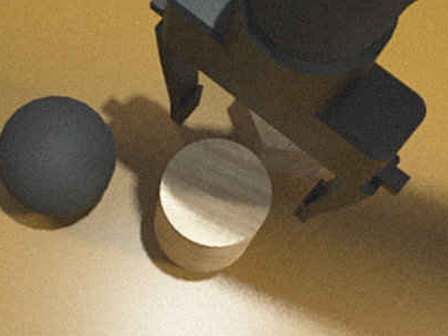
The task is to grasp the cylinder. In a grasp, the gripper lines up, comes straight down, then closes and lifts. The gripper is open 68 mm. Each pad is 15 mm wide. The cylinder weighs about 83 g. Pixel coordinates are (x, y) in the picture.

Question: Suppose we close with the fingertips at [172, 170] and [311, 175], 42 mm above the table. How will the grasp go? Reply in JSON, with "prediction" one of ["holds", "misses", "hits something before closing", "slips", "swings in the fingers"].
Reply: {"prediction": "hits something before closing"}
